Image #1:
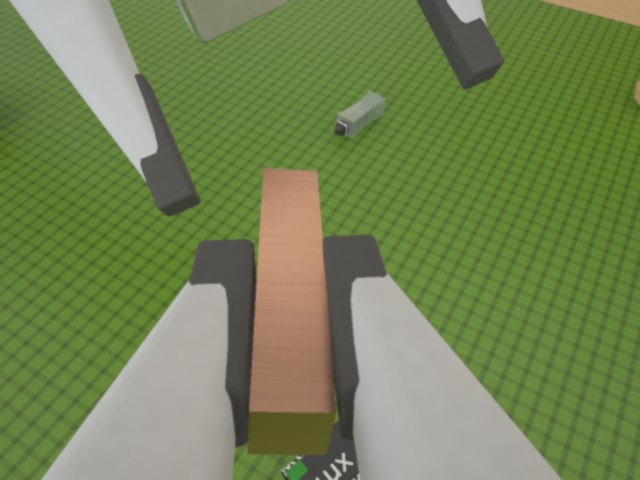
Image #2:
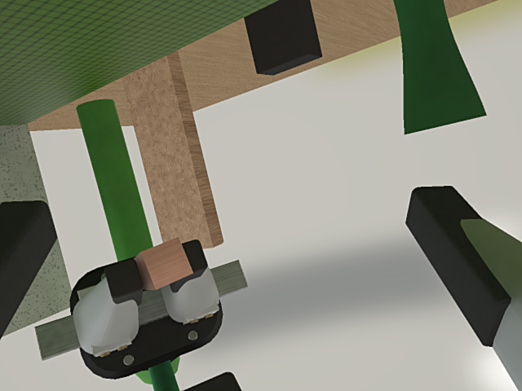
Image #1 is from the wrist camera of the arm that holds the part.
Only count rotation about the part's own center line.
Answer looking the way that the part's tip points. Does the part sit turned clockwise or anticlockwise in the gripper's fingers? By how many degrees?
5.8° clockwise
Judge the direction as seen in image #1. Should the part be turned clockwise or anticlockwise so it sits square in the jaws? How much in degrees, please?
5.8° anticlockwise
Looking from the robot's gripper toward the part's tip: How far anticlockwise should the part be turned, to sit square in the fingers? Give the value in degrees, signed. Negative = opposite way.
5.8
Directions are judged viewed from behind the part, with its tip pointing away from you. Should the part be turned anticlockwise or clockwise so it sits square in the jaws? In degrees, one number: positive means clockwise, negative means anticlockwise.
-5.8
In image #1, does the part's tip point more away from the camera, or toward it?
Away
